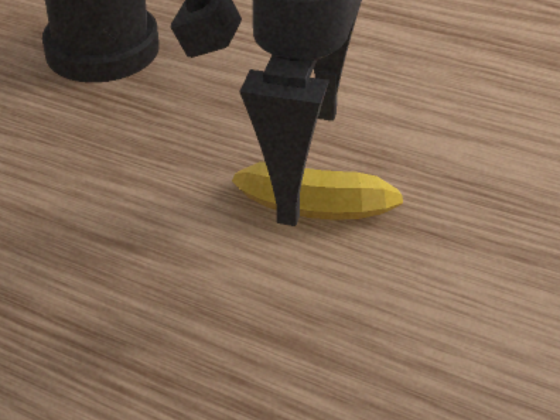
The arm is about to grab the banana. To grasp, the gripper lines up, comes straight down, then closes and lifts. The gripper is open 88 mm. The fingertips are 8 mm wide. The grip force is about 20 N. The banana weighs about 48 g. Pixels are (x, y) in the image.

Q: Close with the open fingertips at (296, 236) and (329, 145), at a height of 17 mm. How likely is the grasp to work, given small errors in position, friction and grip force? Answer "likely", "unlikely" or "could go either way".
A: could go either way
